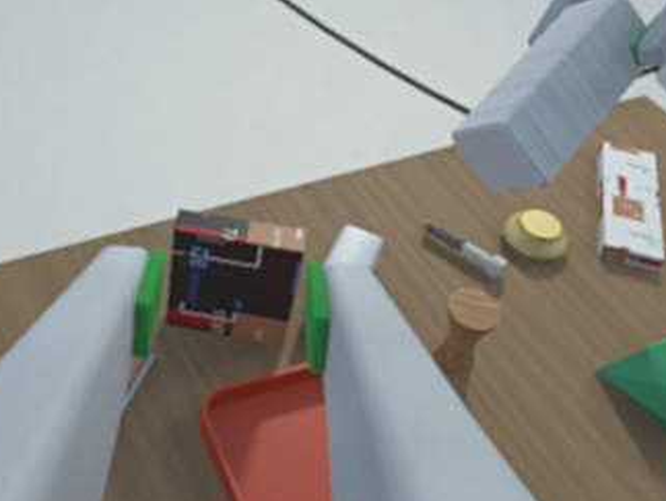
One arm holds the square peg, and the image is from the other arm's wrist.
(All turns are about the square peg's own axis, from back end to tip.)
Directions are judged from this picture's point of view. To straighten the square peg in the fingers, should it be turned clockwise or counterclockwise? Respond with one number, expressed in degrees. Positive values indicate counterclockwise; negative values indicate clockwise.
-19
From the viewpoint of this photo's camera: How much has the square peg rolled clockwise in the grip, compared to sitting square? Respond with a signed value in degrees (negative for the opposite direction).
-19
